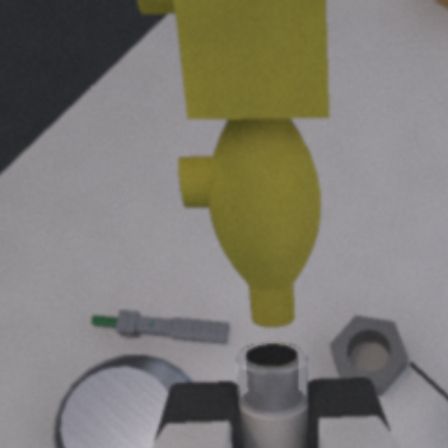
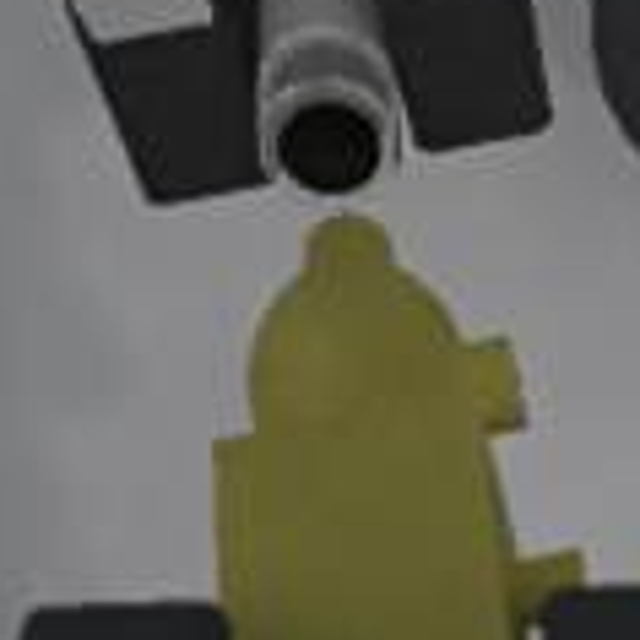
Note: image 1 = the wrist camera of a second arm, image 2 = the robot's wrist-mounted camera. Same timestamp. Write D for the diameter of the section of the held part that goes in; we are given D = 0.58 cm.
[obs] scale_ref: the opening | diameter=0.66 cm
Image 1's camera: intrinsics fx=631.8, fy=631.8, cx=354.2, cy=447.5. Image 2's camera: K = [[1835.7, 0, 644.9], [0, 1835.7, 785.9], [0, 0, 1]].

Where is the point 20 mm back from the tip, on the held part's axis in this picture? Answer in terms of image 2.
(366,443)
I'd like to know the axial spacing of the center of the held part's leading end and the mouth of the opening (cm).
0.23 cm
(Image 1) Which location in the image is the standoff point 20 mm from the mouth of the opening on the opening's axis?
(265,188)
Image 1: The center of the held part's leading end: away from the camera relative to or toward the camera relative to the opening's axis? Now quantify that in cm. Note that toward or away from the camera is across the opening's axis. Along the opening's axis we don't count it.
away, 0.59 cm
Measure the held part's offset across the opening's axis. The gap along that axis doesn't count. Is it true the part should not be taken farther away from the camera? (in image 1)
Yes
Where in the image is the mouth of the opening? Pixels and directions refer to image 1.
(272,354)
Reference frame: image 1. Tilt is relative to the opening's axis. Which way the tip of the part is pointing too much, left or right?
It points too much to the right.
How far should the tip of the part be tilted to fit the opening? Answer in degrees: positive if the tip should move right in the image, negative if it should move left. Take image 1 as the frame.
-1.6°
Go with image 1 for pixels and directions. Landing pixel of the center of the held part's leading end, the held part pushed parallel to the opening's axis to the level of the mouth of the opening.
(274,335)
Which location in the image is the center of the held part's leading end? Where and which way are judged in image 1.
(273,319)
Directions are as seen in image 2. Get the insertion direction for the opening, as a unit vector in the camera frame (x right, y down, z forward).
[-0.13, -0.75, 0.65]
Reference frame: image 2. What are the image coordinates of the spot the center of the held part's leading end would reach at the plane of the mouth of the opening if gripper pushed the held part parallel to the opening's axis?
(347,230)
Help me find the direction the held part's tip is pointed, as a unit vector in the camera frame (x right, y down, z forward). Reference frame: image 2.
[-0.16, -0.75, 0.64]
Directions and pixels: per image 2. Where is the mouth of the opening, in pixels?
(329,149)
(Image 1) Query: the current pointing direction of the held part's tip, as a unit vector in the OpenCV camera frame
[-0.01, 0.83, 0.56]
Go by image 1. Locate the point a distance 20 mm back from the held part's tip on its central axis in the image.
(262,155)
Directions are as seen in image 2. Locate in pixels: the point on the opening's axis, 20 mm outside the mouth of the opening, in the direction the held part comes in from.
(335,336)
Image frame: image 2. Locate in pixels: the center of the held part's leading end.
(348,250)
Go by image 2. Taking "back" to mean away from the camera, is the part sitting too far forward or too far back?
too far back
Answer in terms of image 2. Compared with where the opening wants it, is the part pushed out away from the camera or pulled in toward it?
Pushed out
